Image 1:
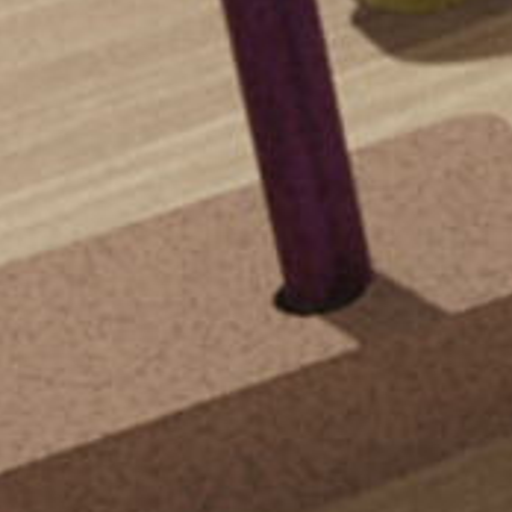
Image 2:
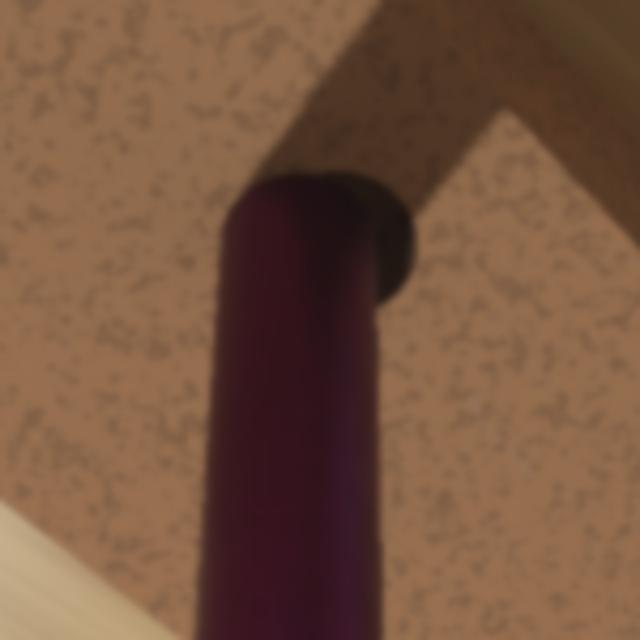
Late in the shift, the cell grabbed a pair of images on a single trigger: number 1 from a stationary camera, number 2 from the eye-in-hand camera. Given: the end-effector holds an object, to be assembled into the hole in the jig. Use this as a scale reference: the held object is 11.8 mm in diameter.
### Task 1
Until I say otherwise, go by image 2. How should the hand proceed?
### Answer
Shift the object 2.9 mm right. Then slide it straight in.
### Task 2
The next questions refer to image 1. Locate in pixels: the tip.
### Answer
[329, 280]
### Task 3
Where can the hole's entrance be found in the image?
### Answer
[319, 292]
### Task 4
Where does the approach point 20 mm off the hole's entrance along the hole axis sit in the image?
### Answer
[289, 154]
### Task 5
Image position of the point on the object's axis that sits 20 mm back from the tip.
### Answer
[299, 142]
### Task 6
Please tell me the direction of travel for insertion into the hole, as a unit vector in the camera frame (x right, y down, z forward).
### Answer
[0.15, 0.87, 0.46]
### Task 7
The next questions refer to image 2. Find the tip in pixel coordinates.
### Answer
[298, 245]
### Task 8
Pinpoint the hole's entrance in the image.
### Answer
[336, 246]
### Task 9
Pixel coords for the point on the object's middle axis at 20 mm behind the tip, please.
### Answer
[294, 401]
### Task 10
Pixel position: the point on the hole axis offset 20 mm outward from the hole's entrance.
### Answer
[336, 402]
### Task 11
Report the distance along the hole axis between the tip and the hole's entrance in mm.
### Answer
0.1 mm
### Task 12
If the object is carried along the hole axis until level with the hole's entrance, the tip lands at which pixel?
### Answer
[298, 244]
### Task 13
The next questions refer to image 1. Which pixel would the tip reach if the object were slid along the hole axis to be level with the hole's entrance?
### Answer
[329, 281]
